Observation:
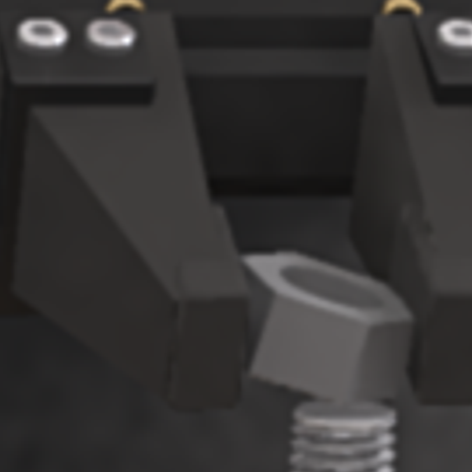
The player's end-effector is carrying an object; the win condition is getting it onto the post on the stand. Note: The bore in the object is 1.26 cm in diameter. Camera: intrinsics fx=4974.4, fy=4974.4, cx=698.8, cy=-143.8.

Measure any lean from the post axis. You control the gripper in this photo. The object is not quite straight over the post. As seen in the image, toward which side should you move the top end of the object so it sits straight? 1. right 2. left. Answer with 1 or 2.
2

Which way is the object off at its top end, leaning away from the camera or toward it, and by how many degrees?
Toward the camera, 3.0°

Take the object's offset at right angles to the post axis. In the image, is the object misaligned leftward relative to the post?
Yes

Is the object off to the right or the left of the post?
It's off to the left.

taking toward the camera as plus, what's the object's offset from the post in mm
-4.7 mm
